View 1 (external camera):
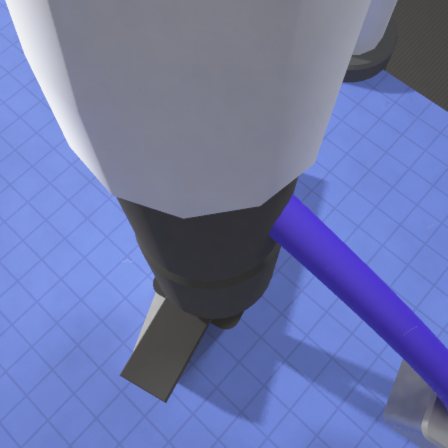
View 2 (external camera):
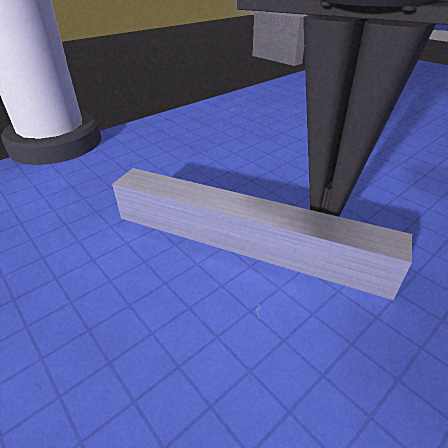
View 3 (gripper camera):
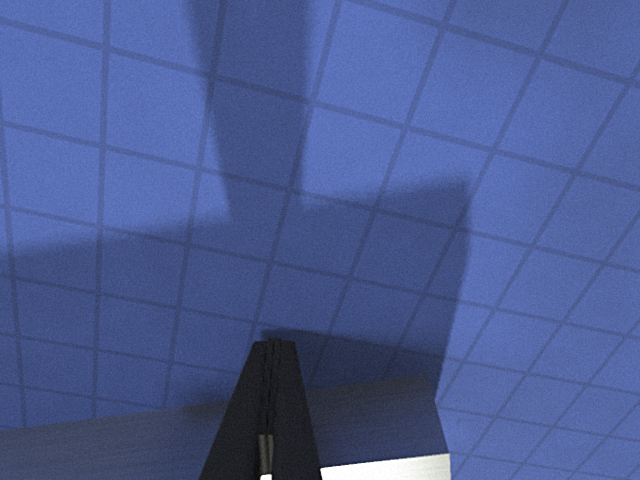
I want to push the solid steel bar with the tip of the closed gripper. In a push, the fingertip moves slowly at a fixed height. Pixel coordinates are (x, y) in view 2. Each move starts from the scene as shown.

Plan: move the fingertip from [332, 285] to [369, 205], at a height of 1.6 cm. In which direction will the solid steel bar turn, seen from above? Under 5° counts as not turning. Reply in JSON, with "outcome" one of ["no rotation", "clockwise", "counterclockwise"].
{"outcome": "counterclockwise"}

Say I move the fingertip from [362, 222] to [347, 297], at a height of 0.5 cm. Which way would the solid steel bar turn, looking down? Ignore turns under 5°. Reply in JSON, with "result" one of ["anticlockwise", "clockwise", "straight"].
{"result": "clockwise"}

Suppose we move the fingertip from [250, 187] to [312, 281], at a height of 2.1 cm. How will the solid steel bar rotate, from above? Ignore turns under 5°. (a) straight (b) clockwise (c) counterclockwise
b

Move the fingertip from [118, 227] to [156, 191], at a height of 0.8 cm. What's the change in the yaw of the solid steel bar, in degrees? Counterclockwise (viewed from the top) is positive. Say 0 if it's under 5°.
-20

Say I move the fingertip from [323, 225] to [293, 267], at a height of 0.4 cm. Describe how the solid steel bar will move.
It slides, and turns clockwise by about 20° (seen from above).

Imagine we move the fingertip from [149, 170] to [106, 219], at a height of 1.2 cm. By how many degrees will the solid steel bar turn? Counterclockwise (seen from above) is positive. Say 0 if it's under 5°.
23

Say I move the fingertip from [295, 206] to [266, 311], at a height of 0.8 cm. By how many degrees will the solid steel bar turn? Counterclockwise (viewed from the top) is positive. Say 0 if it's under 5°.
-42

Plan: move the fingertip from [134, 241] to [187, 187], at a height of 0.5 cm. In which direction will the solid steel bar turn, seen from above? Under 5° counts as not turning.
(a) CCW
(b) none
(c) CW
c
